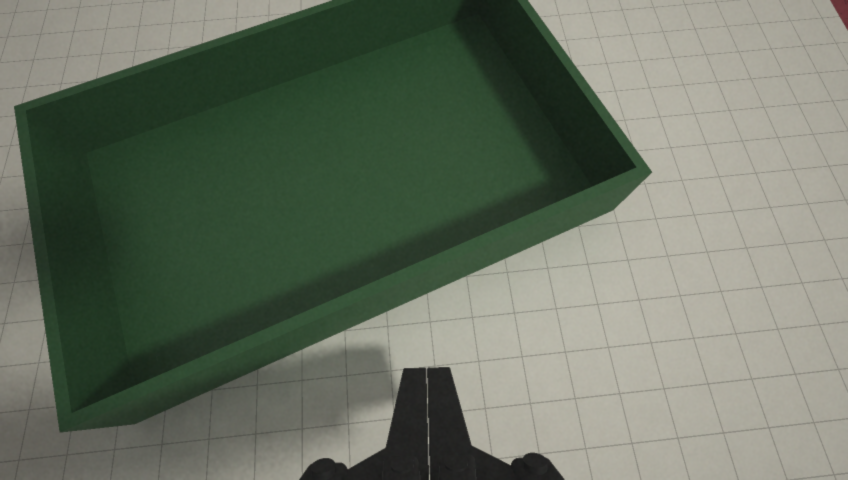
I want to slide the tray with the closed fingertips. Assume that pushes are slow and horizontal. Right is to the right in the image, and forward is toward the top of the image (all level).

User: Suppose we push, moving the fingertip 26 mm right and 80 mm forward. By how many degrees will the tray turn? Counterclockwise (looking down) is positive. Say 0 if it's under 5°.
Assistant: 18
